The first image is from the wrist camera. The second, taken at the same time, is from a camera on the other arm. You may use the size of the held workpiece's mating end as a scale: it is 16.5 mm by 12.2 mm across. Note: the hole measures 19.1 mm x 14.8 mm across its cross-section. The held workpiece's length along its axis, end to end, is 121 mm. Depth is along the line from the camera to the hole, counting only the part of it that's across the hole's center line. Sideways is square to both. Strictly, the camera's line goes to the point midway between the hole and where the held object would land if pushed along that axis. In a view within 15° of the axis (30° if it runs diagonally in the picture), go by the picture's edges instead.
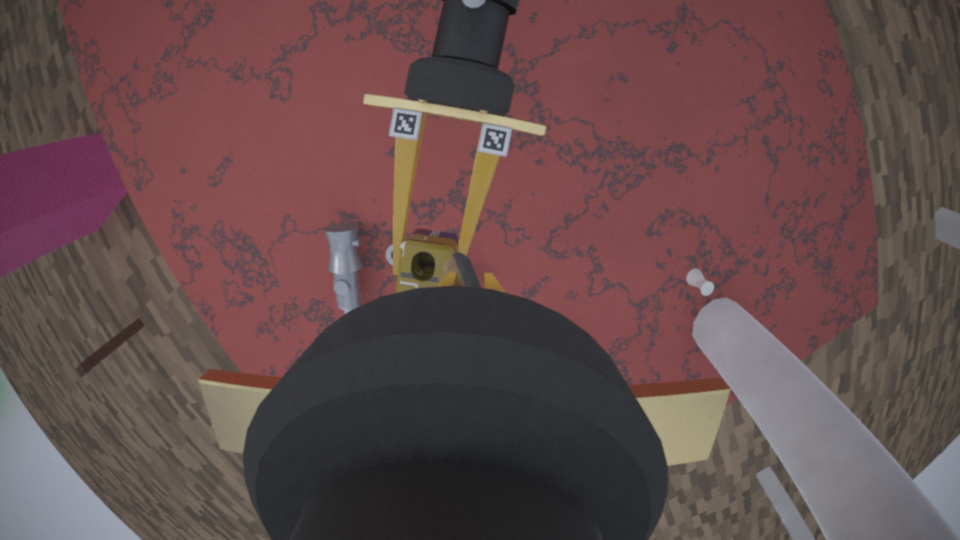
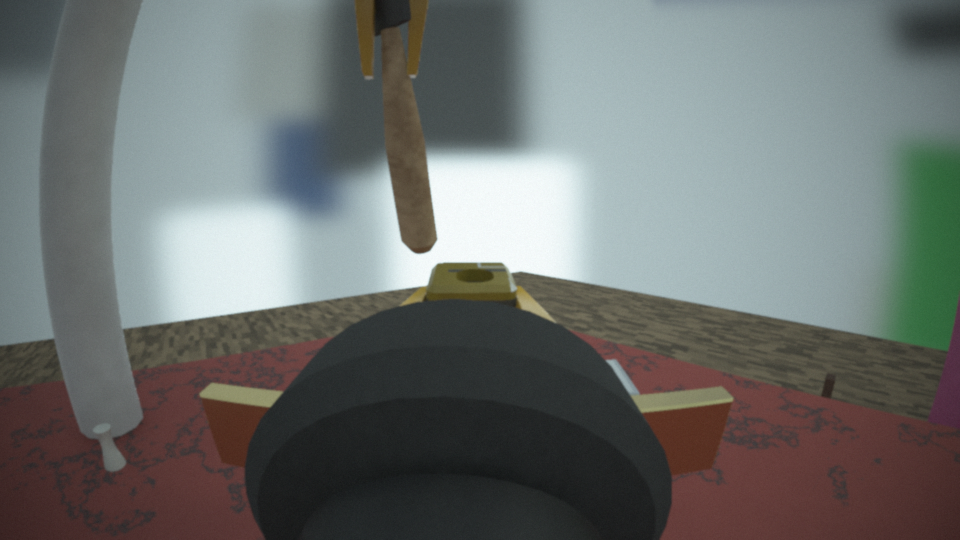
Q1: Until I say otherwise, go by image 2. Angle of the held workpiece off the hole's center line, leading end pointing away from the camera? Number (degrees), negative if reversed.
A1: 11
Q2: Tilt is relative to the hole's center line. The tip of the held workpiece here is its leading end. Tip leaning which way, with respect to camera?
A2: Away from the camera.
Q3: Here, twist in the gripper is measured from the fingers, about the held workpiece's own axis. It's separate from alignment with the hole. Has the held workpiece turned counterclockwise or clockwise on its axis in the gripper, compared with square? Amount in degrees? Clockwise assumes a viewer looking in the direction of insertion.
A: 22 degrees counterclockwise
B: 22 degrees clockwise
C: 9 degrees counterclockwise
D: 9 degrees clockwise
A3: A
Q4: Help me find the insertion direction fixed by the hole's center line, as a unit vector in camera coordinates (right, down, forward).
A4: [0.00, 0.96, 0.27]
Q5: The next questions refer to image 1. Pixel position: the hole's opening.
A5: [422, 266]
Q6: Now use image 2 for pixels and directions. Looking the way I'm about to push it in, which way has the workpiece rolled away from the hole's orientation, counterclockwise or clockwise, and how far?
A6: Counterclockwise, 30°.
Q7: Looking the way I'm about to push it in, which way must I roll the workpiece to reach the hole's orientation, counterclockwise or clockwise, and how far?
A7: Clockwise, 30°.
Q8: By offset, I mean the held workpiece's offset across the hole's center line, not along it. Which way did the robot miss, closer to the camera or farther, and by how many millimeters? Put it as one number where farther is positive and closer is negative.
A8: -2.8 mm
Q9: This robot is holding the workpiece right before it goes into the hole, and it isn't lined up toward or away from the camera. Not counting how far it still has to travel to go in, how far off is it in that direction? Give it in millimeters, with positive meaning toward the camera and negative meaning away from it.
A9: +2.8 mm
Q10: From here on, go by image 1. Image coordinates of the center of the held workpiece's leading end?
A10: [455, 270]
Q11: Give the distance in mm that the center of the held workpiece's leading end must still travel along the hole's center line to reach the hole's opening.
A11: 11.6 mm
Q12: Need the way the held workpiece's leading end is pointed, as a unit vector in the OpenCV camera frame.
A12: [-0.13, -0.08, 0.99]
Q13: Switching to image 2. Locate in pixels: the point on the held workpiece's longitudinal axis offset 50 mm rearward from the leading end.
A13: [401, 116]
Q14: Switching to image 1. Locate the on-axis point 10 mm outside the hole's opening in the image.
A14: [420, 270]
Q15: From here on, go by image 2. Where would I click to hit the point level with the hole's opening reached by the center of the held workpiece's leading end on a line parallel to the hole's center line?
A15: [421, 278]
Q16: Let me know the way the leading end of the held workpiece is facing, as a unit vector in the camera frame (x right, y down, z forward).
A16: [0.09, 0.89, 0.45]
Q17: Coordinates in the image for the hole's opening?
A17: [474, 275]
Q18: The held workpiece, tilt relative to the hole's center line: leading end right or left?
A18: right
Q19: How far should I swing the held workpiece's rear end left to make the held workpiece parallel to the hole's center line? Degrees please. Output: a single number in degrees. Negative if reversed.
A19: -6
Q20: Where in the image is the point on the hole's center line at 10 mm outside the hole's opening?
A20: [474, 250]
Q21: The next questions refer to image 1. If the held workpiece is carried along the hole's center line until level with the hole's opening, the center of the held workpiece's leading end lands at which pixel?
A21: [456, 266]
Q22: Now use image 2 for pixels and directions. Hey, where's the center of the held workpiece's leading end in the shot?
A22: [420, 249]
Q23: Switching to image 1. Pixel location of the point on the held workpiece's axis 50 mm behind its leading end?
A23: [463, 280]
